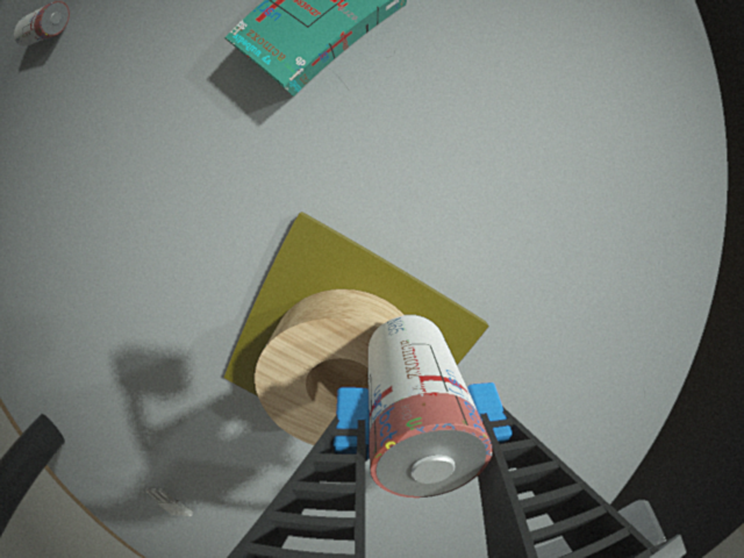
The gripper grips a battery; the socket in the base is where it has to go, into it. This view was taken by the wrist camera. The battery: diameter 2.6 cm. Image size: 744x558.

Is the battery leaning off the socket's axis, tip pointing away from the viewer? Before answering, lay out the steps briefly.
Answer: Tip at [406, 349]
50 mm back along its center line: [432, 467]
If it were straight, that would be at [427, 472]
The difference has a component of 4.3 px toward the viewer
At about 2.68 px/mm, that's 4.3 / 2.68 = 1.6 mm
Its rear end leans asin(1.6 / 50) = 2° that way, so its tip points away from the viewer
Answer: yes
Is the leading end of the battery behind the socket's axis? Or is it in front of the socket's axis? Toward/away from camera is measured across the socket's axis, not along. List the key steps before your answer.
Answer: Tip at [406, 349], socket at [341, 388]
Gap along the axis ≈ 4.0 mm
Pushed straight in, it lands at [405, 343]
Its miss has a component of 45.0 px toward the viewer
Scale that way ≈ 2.18 px/mm
Offset = 45.0 / 2.18 = 20.6 mm
Answer: in front
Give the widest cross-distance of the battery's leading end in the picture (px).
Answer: 75 px
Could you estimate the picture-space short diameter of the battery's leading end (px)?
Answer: 64 px
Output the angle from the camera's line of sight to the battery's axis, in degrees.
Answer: 31°
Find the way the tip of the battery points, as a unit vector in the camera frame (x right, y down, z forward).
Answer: [0.00, -0.32, 0.95]
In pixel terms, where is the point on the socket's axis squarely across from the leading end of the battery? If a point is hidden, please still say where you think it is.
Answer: [341, 395]
